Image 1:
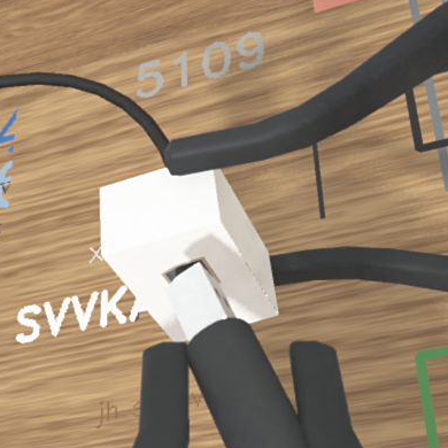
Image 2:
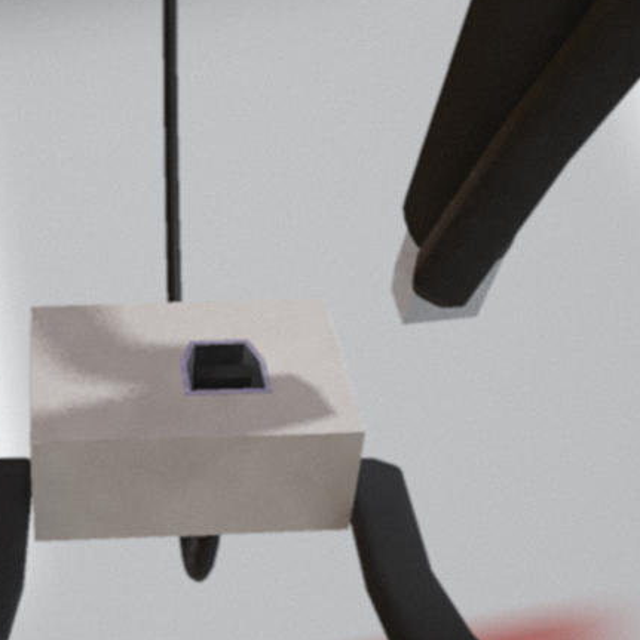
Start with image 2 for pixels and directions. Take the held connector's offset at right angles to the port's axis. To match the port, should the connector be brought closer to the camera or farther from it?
Farther
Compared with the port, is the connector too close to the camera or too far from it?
Too close
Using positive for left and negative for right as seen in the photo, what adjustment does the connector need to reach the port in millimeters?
+21.1 mm
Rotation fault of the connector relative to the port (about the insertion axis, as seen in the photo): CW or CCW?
CCW
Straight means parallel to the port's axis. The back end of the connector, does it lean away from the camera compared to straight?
No
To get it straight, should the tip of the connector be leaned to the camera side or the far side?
Lean it 17° to the camera side.
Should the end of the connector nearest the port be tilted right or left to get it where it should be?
right
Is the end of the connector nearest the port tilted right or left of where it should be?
left
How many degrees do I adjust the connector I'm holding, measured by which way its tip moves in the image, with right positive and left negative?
4°
